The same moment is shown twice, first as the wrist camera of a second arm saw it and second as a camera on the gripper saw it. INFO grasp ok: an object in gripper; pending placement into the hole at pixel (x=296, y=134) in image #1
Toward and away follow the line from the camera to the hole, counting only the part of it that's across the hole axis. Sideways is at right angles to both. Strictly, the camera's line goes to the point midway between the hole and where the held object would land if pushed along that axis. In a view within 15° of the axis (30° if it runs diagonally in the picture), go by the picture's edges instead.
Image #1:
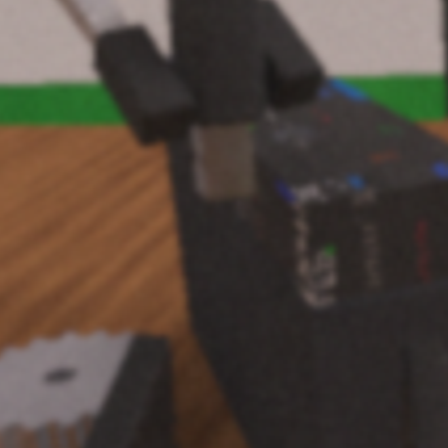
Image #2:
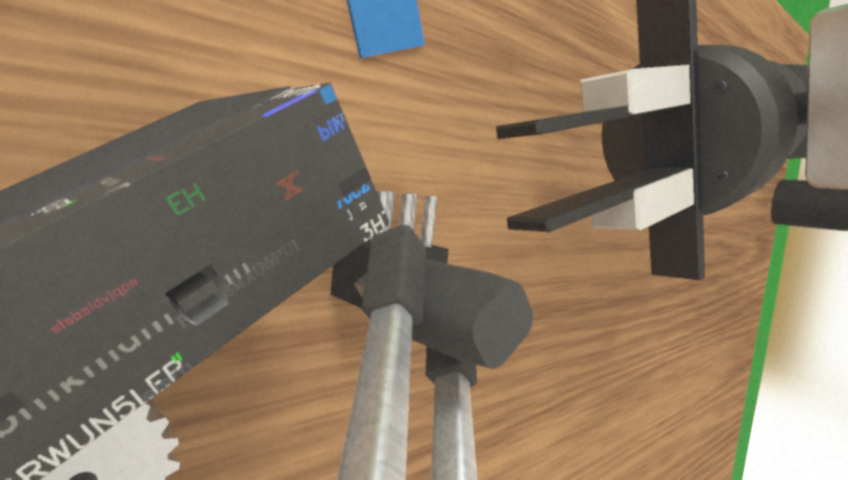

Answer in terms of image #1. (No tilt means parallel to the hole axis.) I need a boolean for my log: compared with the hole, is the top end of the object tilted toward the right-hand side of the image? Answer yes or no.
yes

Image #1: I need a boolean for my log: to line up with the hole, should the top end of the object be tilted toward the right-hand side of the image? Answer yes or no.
no

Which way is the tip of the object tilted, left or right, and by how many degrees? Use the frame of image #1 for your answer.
Left, 3 degrees

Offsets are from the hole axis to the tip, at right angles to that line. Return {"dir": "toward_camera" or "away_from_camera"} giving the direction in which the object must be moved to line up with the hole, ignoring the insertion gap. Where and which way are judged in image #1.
{"dir": "away_from_camera"}

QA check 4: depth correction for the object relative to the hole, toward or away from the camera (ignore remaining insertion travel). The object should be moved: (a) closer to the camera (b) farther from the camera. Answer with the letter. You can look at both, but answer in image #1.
b

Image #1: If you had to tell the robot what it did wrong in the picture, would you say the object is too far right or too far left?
I'd say it's too far left.

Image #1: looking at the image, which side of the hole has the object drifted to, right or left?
left
